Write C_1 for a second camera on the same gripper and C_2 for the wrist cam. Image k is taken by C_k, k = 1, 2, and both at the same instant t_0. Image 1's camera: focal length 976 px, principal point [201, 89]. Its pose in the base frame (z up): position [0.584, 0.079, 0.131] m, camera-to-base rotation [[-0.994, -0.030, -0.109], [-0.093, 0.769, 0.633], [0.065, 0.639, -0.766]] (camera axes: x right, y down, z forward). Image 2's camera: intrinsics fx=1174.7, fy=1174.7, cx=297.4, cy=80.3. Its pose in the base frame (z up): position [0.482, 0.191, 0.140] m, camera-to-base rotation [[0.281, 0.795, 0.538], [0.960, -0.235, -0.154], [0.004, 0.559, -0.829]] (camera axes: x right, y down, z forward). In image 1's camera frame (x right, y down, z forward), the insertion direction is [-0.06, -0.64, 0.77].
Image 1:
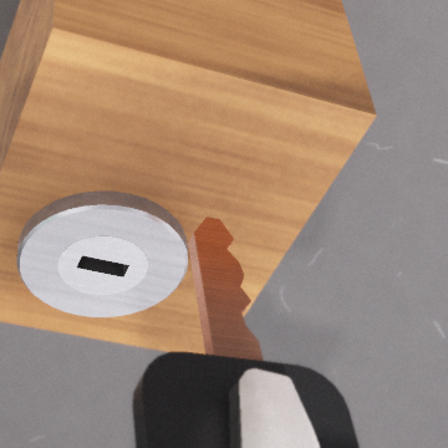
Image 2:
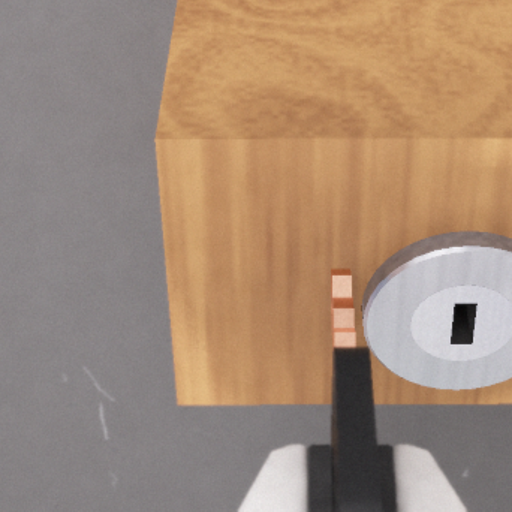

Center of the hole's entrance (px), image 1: [103, 266]
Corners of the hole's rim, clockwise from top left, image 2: [454, 302], [477, 302], [472, 344], [450, 344]
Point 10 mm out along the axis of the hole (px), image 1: [102, 327]
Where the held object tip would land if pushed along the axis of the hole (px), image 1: [209, 211]
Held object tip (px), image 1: [210, 223]
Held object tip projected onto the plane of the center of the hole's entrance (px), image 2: [339, 261]
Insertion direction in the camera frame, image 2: [0.00, -0.56, 0.83]
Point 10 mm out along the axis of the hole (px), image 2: [474, 391]
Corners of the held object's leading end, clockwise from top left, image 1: [206, 216], [219, 219], [213, 229], [200, 227]
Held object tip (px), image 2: [340, 275]
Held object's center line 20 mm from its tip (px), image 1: [234, 358]
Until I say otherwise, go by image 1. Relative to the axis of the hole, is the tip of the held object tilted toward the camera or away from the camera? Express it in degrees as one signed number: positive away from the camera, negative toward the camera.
-1
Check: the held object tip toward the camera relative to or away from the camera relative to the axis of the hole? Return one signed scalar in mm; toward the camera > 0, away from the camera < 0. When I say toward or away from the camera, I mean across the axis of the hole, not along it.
+10
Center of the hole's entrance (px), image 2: [463, 323]
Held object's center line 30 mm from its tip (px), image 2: [351, 498]
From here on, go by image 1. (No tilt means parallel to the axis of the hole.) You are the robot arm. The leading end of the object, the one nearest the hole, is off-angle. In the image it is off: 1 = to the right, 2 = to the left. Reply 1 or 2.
2
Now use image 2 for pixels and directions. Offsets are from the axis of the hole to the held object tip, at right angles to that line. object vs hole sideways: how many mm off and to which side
13 mm, left
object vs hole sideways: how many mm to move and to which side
13 mm, right
